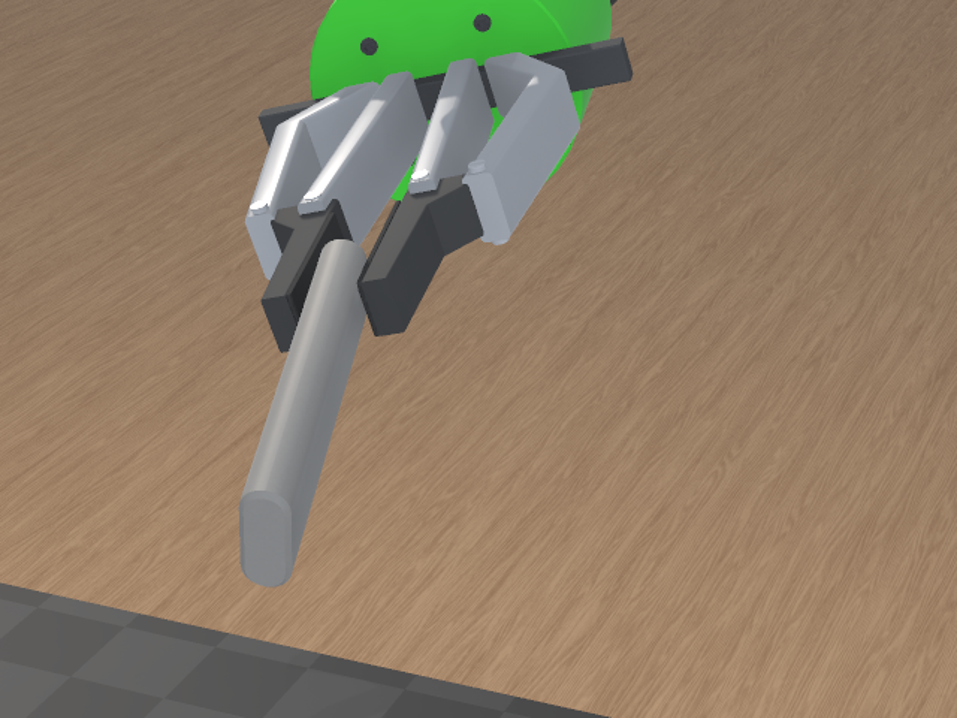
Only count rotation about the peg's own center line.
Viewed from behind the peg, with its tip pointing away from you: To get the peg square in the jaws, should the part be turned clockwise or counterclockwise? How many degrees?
clockwise, 20.6°
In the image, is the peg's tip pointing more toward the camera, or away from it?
toward
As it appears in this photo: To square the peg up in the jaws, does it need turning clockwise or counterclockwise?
counterclockwise
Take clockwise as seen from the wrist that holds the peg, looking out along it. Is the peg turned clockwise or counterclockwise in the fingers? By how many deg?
counterclockwise, 20.6°
